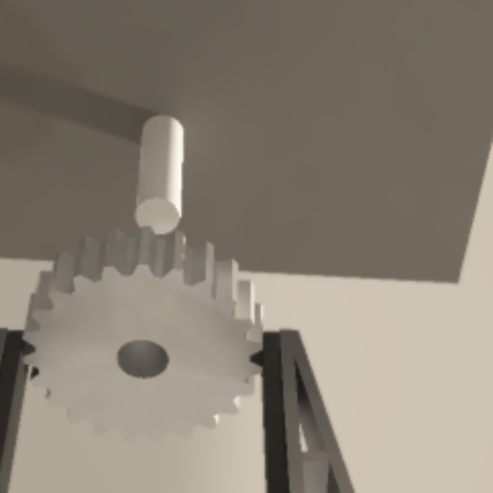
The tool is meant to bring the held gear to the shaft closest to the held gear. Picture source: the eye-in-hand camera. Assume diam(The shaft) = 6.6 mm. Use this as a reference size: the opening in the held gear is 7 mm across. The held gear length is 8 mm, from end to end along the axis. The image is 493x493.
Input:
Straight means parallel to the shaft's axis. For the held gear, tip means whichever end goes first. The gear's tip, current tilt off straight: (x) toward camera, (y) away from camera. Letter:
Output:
x
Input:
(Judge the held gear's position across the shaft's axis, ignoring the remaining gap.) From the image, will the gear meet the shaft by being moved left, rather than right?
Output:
No
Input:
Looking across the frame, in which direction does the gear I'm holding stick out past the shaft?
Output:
To the left.
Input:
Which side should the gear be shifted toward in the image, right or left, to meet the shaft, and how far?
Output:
Right, 0.7 mm
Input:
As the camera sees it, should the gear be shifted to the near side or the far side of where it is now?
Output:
the near side
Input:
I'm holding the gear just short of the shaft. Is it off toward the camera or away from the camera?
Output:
It's off away from the camera.
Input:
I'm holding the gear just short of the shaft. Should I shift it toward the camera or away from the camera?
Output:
I should shift it toward the camera.
